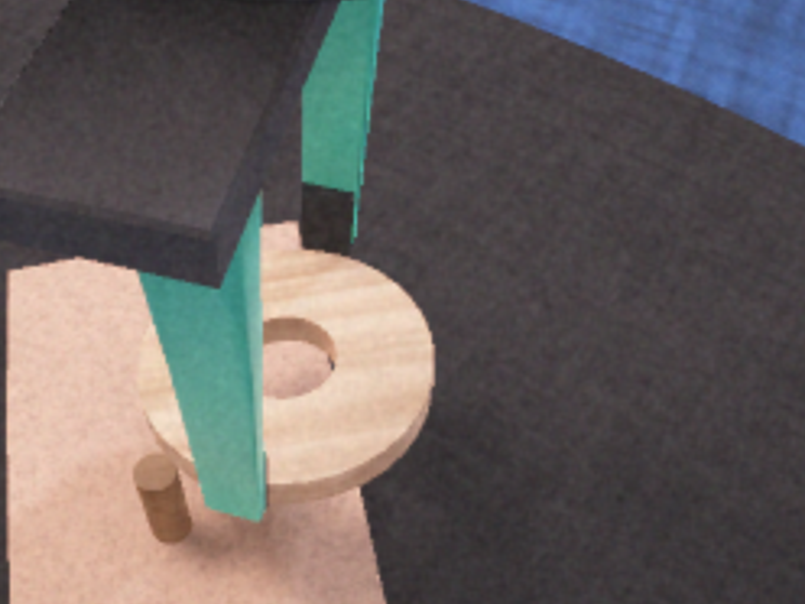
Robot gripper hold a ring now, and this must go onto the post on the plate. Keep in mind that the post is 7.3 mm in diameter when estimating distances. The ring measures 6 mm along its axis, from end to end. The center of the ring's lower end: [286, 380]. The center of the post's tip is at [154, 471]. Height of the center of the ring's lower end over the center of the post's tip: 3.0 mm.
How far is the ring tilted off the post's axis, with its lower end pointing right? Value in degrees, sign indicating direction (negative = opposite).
+0.1

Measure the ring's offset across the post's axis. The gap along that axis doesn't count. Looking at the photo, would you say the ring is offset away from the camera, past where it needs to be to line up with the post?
Yes

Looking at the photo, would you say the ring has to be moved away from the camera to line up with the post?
No

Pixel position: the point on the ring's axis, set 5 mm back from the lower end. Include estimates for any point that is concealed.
[284, 361]

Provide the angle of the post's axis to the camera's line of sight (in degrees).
34.5

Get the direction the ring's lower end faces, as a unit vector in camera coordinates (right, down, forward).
[0.07, 0.55, 0.83]

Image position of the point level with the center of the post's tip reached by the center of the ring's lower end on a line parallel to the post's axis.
[288, 391]
